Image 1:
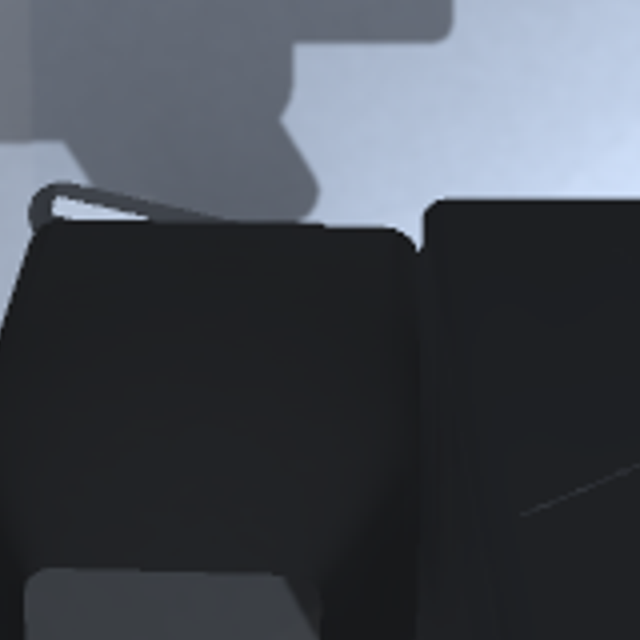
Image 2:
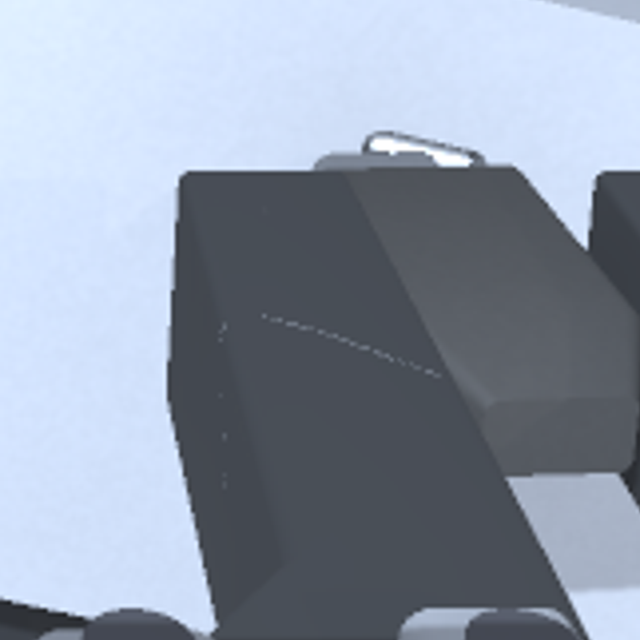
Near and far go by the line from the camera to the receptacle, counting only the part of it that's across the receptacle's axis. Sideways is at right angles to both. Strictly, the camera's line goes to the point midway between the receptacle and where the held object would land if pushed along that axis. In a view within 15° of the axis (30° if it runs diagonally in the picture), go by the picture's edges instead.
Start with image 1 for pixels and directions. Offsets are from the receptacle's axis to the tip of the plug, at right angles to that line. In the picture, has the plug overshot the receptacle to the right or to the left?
It has overshot to the right.
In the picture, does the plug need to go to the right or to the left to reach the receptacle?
It needs to go to the left.
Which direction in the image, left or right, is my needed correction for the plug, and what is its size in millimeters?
Left, 3.7 mm
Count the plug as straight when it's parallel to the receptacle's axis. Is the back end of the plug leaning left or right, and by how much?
Left, 4°
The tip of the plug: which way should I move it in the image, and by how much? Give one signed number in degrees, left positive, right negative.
4°
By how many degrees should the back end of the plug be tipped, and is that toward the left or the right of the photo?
4°, toward the right.
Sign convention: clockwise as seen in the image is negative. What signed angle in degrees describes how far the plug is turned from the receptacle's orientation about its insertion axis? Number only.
14
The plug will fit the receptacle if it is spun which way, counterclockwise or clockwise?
clockwise
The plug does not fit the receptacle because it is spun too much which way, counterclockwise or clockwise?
counterclockwise
